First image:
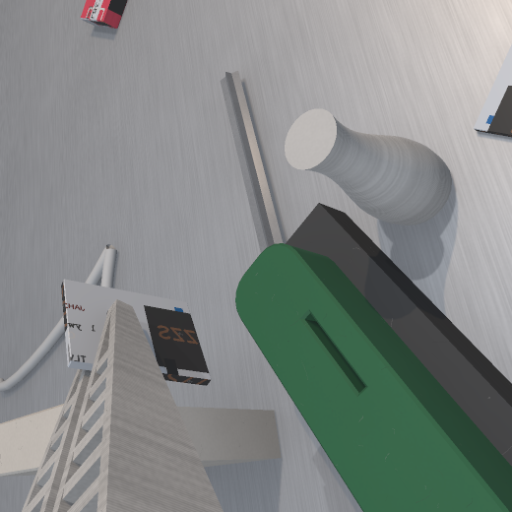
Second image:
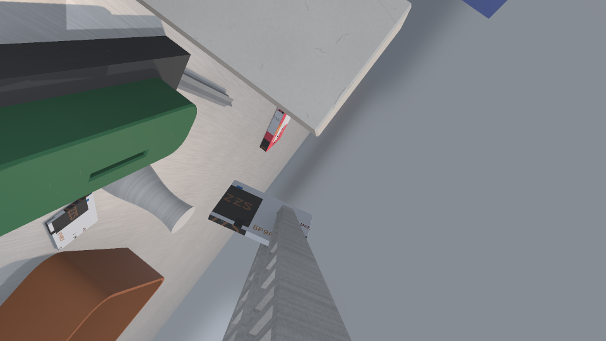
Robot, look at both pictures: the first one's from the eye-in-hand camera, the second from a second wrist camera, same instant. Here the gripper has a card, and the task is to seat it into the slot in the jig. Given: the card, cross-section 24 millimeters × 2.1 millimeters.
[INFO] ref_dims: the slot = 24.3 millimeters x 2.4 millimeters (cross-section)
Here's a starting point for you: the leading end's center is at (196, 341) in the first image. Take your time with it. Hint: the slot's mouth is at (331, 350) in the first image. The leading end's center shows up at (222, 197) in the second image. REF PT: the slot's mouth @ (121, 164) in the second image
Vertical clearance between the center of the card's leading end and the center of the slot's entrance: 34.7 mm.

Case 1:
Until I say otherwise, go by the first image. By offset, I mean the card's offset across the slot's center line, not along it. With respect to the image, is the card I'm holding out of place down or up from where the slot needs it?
down

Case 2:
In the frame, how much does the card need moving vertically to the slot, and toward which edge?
2.2 mm, toward the top edge

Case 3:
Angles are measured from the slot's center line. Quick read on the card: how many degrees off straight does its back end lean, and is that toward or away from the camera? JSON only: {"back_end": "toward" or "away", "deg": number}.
{"back_end": "away", "deg": 14}

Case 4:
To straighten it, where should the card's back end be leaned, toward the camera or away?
It should be leaned toward the camera.

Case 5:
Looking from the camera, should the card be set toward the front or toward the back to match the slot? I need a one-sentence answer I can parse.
It should be set toward the front.

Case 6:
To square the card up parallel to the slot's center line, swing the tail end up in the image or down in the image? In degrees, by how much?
1 deg down

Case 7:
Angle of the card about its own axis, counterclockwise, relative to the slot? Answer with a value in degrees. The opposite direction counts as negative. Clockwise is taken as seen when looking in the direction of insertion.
-2

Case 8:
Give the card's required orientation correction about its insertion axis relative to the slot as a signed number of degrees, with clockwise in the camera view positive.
-2°
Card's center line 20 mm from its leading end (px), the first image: (117, 328)
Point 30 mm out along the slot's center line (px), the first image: (250, 338)
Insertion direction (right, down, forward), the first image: [0.79, 0.19, 0.58]
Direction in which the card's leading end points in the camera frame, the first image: [0.91, 0.20, 0.37]
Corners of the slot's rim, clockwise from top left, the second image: (92, 174), (147, 150), (145, 155), (90, 179)
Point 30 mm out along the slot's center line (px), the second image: (188, 218)
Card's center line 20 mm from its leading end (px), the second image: (275, 221)
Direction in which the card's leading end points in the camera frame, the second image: [-0.91, -0.42, -0.03]
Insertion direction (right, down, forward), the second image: [-0.79, -0.61, 0.07]
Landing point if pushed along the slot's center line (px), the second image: (144, 136)
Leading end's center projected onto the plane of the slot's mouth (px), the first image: (292, 353)
